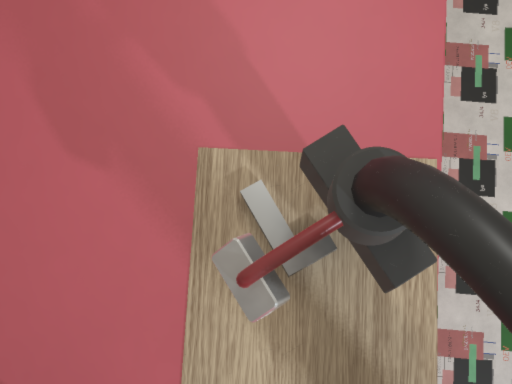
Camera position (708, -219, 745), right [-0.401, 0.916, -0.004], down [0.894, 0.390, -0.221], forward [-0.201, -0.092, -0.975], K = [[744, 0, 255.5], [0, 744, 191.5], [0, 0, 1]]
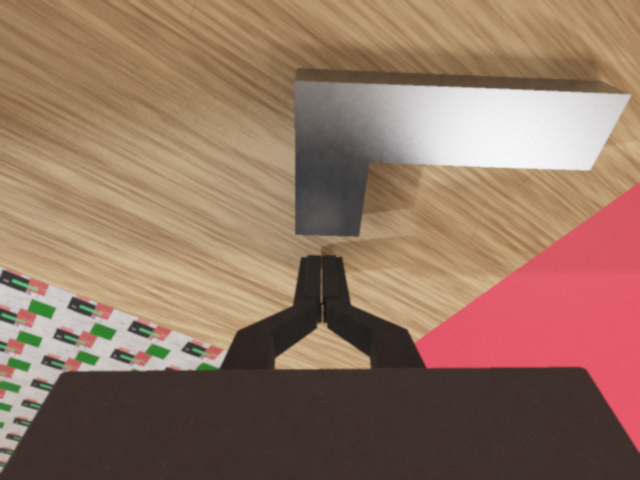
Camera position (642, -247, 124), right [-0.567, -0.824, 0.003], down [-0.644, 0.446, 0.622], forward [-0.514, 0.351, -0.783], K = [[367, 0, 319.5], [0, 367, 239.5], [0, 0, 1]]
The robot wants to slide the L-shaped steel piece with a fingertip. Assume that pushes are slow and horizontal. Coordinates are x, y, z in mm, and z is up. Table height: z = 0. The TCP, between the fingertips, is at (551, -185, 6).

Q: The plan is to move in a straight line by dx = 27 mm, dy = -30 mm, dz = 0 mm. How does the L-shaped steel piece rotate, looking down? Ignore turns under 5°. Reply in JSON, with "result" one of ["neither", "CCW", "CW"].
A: {"result": "CW"}

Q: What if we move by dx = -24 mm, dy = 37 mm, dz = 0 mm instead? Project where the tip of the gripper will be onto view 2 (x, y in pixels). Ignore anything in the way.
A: (288, 328)
